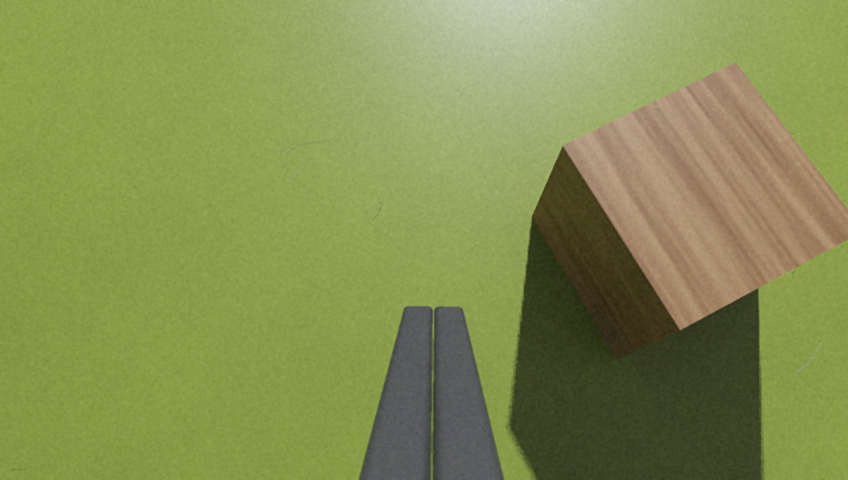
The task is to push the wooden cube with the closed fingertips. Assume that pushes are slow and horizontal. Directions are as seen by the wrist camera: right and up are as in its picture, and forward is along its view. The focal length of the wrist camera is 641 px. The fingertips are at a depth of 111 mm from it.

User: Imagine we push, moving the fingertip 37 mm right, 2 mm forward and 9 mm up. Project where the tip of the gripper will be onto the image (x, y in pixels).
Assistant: (643, 288)

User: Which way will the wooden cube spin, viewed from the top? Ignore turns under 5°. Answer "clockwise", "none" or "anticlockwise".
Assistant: anticlockwise
